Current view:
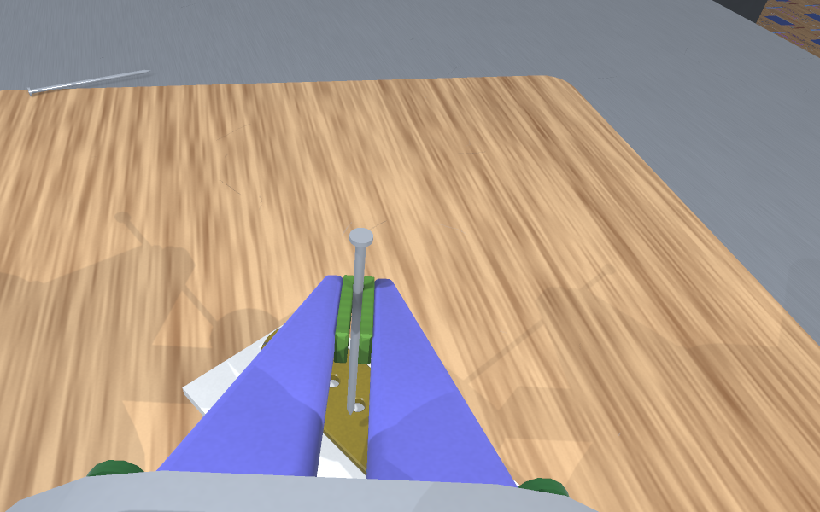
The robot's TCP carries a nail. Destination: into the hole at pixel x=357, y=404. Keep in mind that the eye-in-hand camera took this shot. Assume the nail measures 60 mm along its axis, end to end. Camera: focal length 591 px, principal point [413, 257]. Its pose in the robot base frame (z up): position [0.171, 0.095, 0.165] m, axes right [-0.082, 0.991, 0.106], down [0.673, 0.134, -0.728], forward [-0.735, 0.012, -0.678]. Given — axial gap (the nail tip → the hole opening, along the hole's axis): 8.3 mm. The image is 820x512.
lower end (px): [350, 414]
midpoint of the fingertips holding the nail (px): [358, 288]
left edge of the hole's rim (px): [350, 404]
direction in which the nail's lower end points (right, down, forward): [-0.11, 0.73, 0.68]
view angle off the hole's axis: 33 deg
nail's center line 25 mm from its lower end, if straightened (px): [354, 353]
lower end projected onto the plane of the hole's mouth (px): [349, 431]
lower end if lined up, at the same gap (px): [359, 387]
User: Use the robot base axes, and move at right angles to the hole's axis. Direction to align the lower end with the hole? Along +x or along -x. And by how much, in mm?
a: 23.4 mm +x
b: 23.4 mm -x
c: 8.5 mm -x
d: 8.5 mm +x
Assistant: c
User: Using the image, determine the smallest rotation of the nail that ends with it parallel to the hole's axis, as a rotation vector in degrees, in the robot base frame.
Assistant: [0, 0, 0]
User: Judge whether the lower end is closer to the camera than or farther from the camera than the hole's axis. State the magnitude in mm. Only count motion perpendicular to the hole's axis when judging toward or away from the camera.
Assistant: 8.4 mm closer
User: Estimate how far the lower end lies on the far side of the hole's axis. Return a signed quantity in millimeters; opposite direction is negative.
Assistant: -8.4
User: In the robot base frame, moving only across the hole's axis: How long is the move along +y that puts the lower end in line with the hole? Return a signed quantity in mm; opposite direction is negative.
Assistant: 1.0
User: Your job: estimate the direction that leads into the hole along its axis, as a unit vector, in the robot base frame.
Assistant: [0.00, 0.00, -1.00]
